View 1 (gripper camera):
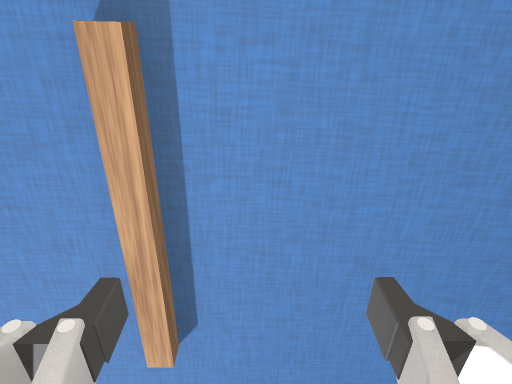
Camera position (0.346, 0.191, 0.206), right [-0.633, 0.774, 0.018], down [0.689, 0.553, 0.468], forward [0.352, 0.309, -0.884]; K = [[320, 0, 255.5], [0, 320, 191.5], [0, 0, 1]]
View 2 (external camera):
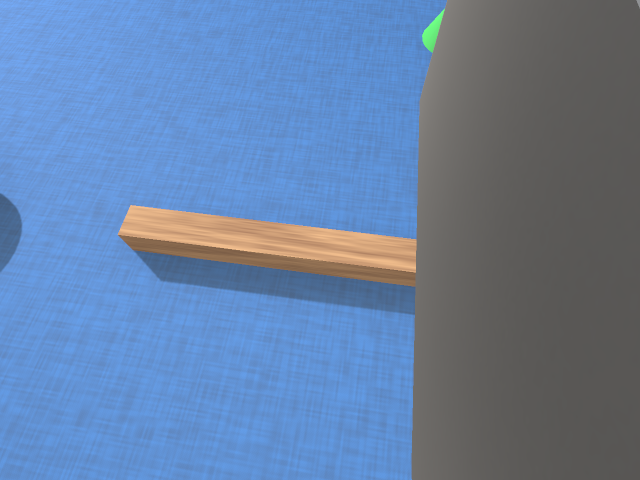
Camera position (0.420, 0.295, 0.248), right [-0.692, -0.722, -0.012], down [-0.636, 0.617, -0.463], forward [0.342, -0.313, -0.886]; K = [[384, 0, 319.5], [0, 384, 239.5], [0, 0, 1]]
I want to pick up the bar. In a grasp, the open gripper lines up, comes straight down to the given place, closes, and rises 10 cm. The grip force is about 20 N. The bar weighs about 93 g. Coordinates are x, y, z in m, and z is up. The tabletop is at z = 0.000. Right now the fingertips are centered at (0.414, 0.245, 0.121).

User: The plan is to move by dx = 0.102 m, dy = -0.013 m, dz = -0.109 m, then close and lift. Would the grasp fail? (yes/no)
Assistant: no
